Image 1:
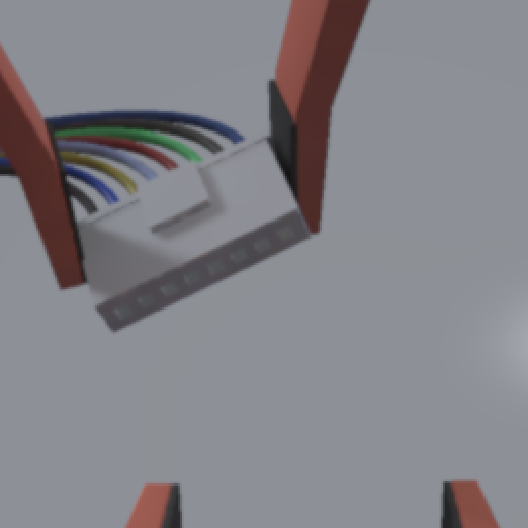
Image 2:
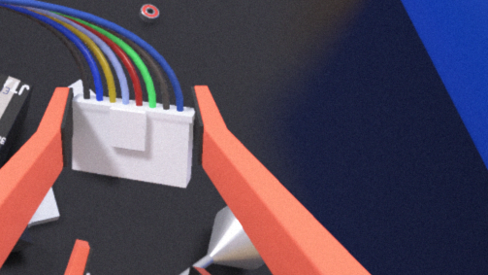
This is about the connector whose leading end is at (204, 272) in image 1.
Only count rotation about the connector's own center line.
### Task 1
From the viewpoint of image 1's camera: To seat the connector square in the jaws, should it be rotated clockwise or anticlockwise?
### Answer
clockwise
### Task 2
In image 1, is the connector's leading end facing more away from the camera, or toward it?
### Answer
toward
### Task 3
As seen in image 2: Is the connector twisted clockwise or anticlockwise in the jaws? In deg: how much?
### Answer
clockwise, 18°
